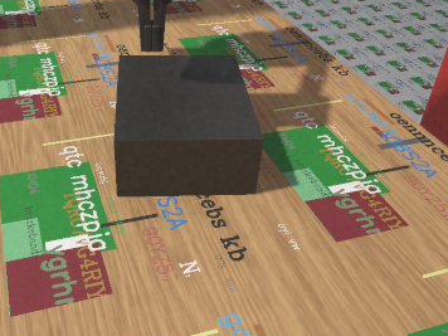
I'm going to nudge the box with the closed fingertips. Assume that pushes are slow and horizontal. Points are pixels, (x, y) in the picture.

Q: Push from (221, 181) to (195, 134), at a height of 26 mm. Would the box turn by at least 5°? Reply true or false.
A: false
